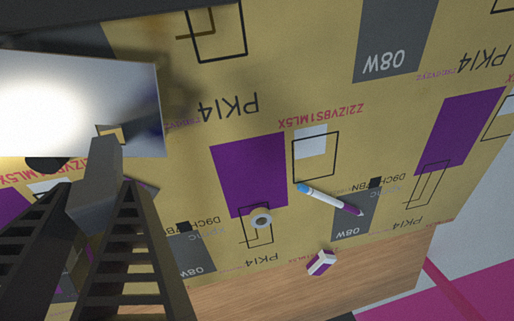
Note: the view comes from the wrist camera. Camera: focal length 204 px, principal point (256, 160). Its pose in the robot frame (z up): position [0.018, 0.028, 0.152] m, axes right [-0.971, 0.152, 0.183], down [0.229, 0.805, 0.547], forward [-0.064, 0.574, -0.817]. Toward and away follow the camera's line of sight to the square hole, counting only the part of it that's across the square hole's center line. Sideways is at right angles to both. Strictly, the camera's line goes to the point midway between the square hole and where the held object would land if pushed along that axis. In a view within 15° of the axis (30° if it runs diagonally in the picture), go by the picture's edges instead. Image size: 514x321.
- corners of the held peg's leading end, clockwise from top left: (91, 137), (114, 132), (122, 148), (101, 153)

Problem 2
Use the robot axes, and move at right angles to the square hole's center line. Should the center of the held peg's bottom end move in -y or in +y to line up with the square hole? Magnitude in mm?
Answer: -y, 2.6 mm

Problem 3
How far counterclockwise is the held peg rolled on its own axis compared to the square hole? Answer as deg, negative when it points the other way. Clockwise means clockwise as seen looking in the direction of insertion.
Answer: 9

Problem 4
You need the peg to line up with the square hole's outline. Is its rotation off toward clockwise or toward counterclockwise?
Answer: It's off toward counterclockwise.
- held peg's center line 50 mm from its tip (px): (103, 199)
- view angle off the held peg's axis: 28°

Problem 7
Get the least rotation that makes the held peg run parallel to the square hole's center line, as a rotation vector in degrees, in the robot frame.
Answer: [5, 17, 0]

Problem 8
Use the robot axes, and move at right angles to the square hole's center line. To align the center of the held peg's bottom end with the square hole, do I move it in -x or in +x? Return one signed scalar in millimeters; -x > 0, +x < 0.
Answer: 1.4

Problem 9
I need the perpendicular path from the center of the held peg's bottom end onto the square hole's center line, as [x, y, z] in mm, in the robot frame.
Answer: [-1.4, -2.6, 0.0]

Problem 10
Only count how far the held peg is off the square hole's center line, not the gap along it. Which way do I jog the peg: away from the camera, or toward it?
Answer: toward

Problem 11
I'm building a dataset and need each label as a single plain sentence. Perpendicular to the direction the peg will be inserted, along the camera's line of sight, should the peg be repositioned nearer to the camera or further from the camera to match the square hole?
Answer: It should be repositioned nearer to the camera.
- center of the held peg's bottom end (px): (107, 143)
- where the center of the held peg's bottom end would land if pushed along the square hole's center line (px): (111, 139)
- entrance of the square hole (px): (111, 135)
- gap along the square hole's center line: 4.7 mm
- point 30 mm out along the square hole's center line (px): (85, 163)
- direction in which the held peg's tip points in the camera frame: [-0.48, -0.53, 0.70]
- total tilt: 18°
